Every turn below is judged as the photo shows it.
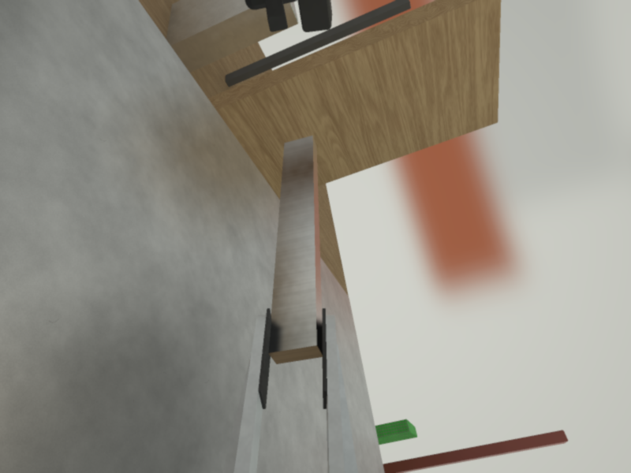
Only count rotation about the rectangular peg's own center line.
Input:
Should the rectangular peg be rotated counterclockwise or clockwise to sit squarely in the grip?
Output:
Clockwise
